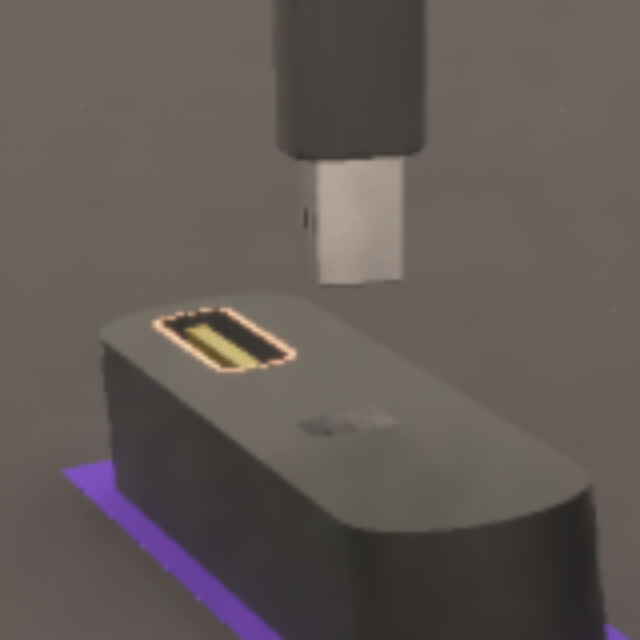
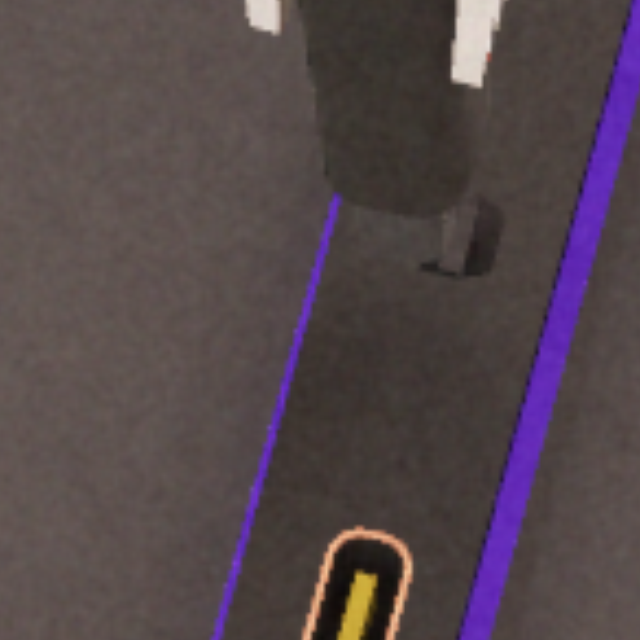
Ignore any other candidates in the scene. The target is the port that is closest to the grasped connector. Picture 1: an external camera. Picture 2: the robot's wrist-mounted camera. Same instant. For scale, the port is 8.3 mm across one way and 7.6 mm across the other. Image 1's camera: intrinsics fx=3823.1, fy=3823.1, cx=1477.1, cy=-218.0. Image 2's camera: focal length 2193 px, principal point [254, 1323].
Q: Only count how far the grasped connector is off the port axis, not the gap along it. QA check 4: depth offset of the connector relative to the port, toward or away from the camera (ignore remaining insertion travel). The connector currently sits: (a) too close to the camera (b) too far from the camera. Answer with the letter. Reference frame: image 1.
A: b
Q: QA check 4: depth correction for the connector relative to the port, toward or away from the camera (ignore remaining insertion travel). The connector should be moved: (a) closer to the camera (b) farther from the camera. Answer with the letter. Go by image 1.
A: a
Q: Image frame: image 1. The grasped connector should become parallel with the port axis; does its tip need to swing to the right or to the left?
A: Right
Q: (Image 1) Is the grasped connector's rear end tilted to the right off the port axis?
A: Yes
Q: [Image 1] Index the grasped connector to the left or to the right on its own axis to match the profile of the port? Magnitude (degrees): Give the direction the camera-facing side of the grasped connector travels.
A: 0.5 degrees right
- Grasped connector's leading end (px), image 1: [350, 278]
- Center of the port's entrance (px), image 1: [345, 422]
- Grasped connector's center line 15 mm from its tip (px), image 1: [350, 118]
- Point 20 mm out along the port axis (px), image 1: [323, 208]
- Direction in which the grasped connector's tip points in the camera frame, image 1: [-0.01, 1.00, 0.05]
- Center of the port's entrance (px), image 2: [459, 233]
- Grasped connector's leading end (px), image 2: [412, 220]
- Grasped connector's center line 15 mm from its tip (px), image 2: [404, 120]
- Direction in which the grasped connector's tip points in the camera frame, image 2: [0.12, 0.04, 0.99]
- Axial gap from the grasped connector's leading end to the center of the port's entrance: 12 mm
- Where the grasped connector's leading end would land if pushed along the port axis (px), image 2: [407, 287]
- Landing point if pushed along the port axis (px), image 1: [363, 403]
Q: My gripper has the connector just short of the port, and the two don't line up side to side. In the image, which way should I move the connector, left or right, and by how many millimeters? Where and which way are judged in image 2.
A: Right, 4 mm
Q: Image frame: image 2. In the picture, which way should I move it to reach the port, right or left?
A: right
